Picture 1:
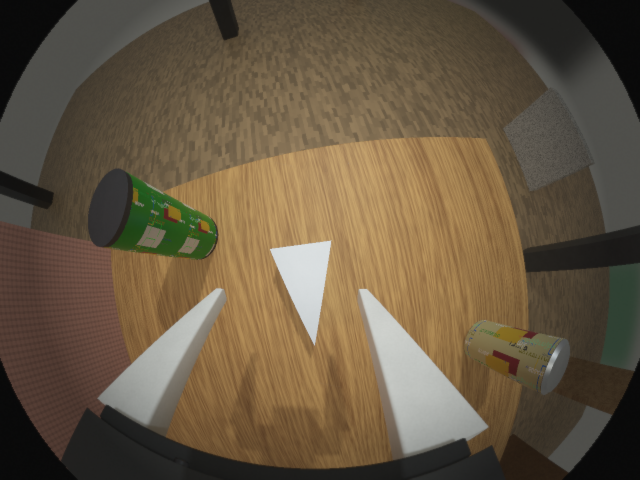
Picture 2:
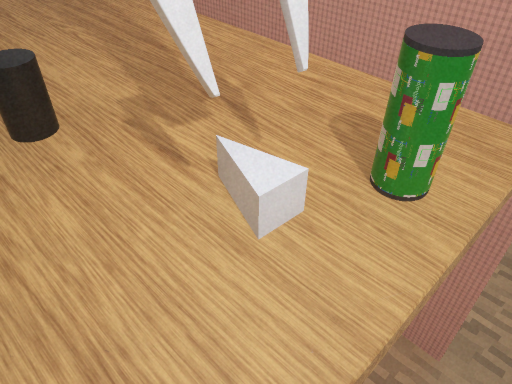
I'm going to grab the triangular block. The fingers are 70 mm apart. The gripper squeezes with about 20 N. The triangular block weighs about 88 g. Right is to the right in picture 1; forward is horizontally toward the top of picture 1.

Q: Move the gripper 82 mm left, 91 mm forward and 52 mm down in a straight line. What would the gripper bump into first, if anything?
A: The can
